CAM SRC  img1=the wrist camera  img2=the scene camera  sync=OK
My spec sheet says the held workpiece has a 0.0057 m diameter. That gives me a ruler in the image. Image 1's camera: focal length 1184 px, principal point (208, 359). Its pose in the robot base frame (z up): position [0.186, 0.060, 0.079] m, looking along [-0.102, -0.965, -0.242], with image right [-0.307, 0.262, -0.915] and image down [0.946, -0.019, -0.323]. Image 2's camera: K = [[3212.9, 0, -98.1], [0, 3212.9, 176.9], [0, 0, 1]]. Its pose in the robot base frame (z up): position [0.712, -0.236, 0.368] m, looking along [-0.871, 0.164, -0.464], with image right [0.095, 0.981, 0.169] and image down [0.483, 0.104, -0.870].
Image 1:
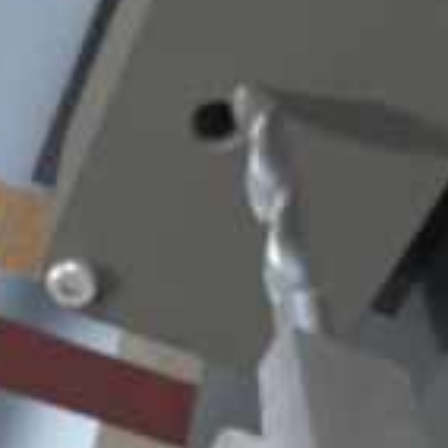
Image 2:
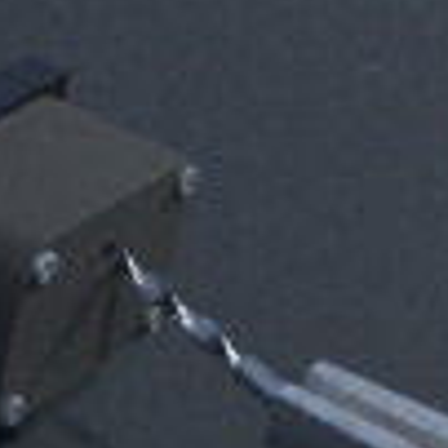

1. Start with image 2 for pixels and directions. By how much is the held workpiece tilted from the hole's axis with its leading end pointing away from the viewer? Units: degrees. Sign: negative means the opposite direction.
2.2

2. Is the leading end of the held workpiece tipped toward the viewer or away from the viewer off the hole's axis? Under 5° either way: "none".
none

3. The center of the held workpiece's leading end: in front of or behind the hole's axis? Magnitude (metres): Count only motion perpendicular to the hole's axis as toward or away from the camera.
behind, 0.0060 m

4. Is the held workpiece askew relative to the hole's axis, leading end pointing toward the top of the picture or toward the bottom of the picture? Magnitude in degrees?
up, 14.0°

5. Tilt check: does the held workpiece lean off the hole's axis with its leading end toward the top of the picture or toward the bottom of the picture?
up
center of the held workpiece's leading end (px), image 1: (254, 96)
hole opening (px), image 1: (218, 125)
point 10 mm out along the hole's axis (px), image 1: (219, 163)
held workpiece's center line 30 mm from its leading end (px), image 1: (291, 270)
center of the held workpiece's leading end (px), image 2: (120, 260)
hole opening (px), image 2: (106, 257)
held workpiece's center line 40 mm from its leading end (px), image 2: (256, 378)
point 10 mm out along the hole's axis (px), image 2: (146, 277)
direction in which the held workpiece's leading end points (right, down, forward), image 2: [-0.66, -0.59, 0.46]
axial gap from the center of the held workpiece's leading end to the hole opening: 0.0007 m
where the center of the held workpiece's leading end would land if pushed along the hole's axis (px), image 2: (117, 258)
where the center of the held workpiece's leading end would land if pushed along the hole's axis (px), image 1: (253, 94)

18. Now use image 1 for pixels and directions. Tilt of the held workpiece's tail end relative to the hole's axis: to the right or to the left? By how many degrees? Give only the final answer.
right, 5.6°

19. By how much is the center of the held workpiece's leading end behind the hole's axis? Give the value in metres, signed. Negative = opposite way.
-0.0040

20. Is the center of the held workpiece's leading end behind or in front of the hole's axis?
in front
